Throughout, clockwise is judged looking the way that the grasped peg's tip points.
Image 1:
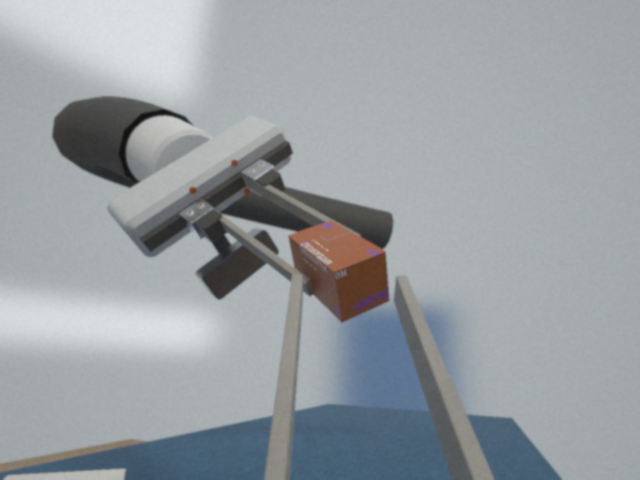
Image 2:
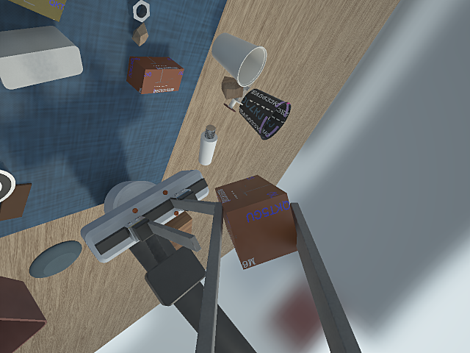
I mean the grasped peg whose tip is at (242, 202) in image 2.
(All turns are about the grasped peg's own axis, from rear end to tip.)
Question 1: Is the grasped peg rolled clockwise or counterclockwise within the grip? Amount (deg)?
counterclockwise, 16.4 deg
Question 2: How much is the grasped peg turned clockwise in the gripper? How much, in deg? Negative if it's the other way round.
-16.4
